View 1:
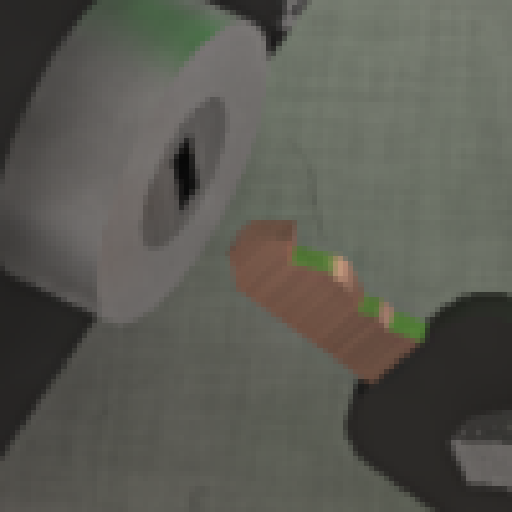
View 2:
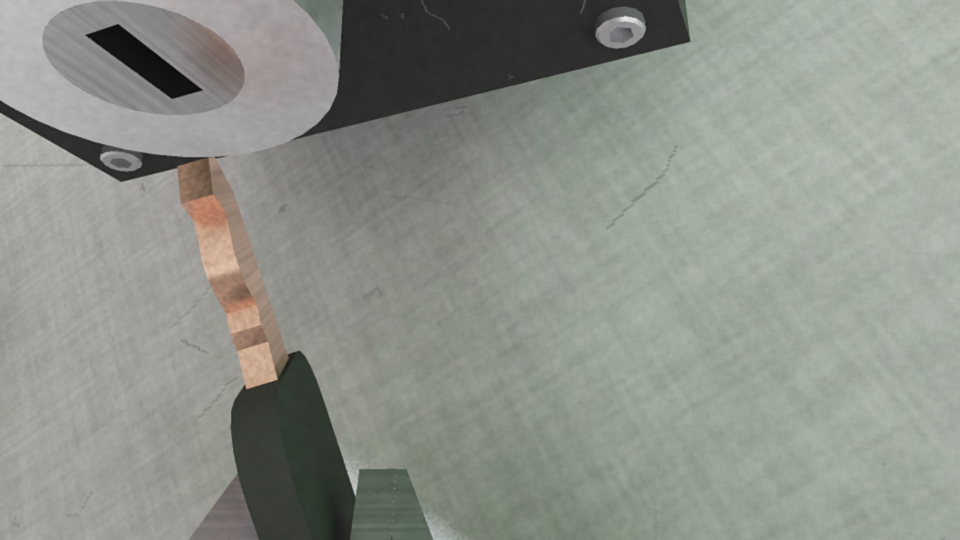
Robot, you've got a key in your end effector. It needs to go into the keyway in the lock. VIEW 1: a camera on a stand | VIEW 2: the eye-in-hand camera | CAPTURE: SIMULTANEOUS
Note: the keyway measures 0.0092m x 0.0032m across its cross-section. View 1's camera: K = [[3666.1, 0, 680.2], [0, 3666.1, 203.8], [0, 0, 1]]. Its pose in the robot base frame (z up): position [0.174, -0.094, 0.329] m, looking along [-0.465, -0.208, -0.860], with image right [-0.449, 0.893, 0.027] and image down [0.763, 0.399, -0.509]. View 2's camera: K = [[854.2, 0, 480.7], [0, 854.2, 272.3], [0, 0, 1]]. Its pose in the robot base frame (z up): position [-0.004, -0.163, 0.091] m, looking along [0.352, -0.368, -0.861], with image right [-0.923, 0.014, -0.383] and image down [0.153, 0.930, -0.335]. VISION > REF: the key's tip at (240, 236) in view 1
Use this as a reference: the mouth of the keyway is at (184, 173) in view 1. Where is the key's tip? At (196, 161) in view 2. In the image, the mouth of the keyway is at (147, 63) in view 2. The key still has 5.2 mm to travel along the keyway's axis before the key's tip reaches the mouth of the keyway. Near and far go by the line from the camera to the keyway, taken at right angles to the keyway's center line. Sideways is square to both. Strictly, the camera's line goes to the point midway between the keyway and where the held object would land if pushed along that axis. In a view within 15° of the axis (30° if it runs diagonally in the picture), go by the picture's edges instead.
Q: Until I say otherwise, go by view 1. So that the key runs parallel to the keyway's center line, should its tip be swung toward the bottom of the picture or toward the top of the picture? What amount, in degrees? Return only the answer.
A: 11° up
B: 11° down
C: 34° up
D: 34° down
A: B
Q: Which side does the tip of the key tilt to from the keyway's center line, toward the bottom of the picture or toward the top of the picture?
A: Up
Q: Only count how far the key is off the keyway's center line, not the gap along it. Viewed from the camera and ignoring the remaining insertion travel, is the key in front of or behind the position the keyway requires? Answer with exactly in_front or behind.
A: behind
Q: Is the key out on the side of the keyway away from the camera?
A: Yes
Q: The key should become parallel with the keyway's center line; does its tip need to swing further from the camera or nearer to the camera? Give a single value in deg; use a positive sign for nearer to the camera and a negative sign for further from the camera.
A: -32
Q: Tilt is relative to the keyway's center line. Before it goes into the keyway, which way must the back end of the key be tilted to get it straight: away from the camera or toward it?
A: The back end must be tilted 32° toward the camera.
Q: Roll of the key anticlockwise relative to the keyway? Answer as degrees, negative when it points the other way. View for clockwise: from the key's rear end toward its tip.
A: -24
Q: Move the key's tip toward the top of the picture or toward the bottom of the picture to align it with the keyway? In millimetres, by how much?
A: 3.0 mm up
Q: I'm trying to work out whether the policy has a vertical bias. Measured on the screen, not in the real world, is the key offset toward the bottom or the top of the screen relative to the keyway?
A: Bottom
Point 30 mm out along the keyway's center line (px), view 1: (483, 310)
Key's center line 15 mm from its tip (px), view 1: (370, 329)
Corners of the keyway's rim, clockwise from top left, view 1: (189, 132), (198, 186), (180, 213), (170, 160)
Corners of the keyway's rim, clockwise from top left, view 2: (84, 34), (118, 23), (203, 89), (172, 98)
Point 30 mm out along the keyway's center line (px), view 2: (86, 456)
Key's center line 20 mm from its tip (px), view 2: (273, 389)
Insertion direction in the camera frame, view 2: [-0.01, -0.93, 0.37]
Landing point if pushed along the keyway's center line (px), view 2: (203, 107)
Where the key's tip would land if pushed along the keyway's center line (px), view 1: (190, 213)
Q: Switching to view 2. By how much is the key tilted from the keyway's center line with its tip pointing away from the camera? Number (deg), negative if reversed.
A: -23
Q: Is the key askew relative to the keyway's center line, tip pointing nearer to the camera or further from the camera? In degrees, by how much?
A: 23° nearer
